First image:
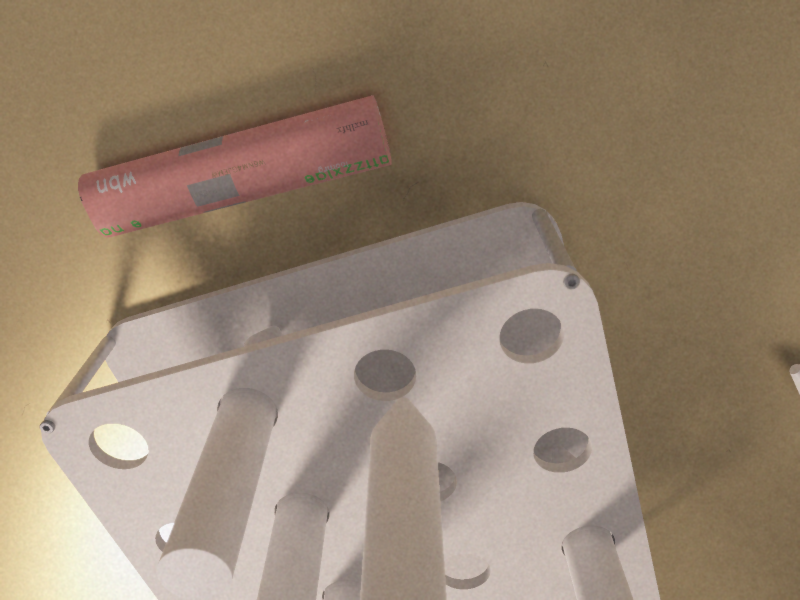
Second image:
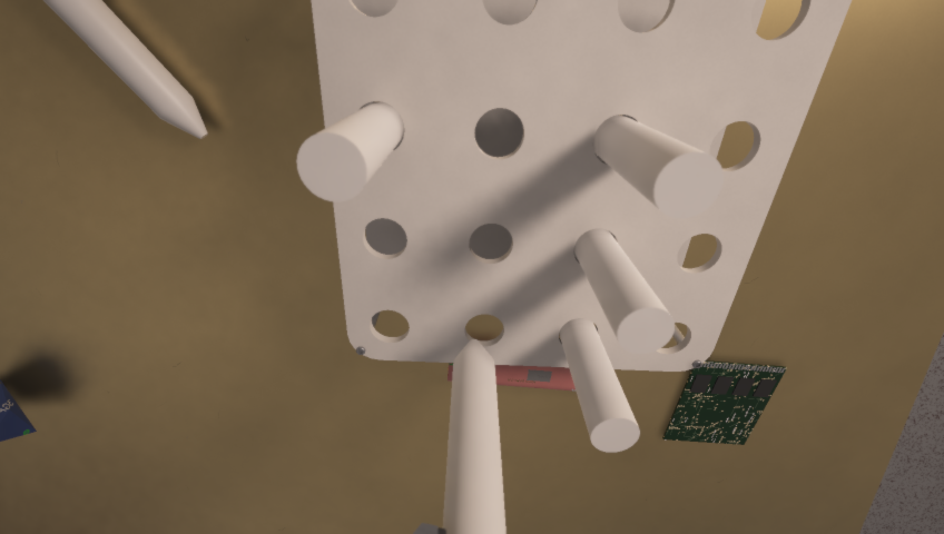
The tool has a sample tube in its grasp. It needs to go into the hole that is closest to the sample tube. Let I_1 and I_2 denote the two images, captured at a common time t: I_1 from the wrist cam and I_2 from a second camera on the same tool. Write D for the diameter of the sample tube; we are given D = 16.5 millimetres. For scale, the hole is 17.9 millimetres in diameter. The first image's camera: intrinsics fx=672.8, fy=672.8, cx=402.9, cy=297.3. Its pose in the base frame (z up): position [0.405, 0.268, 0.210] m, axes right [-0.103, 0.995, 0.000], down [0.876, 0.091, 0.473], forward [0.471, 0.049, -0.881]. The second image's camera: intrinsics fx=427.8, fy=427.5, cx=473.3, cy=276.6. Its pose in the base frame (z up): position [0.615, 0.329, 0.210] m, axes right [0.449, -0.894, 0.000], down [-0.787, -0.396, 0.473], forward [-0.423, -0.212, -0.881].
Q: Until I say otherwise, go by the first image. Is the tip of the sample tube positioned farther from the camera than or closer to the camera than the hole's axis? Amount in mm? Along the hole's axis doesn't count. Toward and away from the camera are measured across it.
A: farther, 0.4 mm
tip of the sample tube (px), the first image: x=403, y=403
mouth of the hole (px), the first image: x=385, y=375
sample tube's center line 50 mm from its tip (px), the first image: x=403, y=552
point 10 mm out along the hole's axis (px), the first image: x=384, y=396
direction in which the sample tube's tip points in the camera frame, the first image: [0.00, -0.47, 0.88]
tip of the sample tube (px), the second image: x=474, y=342
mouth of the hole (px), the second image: x=484, y=330
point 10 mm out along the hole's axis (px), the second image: x=484, y=344
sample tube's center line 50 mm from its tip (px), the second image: x=474, y=437
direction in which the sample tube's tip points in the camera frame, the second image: [0.00, -0.47, 0.88]
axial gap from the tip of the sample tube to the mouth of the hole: 12.2 mm
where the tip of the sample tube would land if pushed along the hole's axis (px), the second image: x=474, y=326
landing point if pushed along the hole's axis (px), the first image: x=403, y=377
